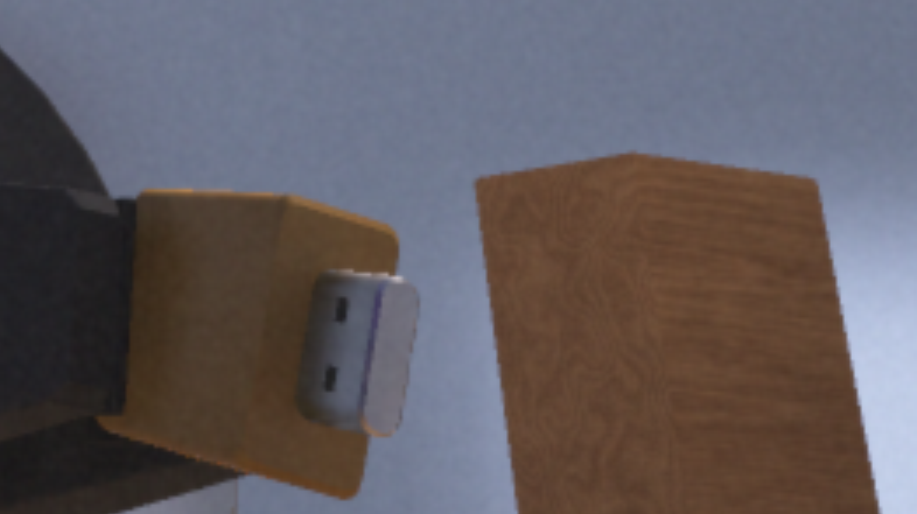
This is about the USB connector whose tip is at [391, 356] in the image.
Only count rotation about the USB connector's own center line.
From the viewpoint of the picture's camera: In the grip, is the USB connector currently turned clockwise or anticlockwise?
clockwise
